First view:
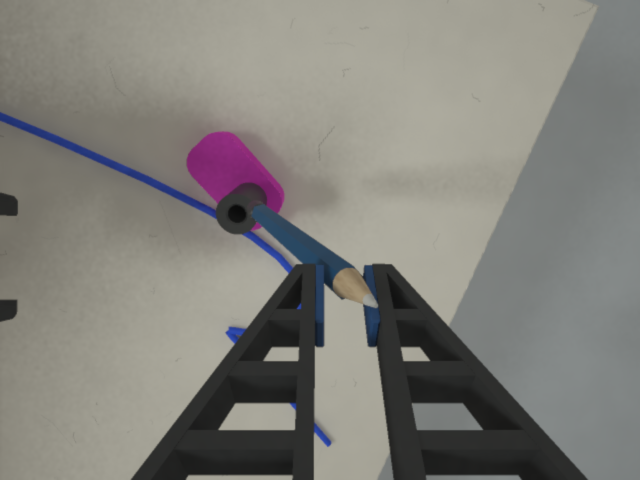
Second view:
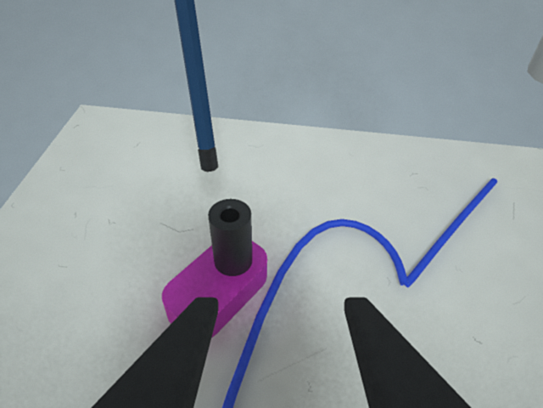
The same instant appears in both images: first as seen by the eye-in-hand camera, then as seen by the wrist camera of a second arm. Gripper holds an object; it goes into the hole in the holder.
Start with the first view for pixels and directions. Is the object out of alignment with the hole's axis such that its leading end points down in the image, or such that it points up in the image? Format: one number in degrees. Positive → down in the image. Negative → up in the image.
2
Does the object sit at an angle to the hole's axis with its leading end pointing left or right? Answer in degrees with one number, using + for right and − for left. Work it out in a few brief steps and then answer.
Leading end at (255, 209)
50 mm back along its center line: (286, 234)
If it were straight, that would be at (231, 241)
The difference has a component of 53.2 px right
At about 2.94 px/mm, that's 53.2 / 2.94 = 18.1 mm
Its back end leans asin(18.1 / 50) = 21° that way, so its leading end points left
Final answer: -21
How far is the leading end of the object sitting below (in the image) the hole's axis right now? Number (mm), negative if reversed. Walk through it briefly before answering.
Leading end at (255, 209), hole at (236, 214)
Gap along the axis ≈ 19.2 mm
Pushed straight in, it lands at (261, 200)
Its miss has a component of 13.6 px up in the image
Scale that way ≈ 1.93 px/mm
Offset = 13.6 / 1.93 = 7.0 mm
Final answer: -7.0
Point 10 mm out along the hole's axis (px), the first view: (232, 219)
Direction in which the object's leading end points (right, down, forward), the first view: [-0.36, -0.24, 0.90]
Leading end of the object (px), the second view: (209, 169)
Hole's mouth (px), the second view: (229, 214)
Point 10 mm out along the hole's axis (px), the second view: (228, 199)
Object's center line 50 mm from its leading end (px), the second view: (193, 60)
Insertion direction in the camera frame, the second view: [-0.03, 0.69, 0.73]
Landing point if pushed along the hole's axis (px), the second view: (213, 197)
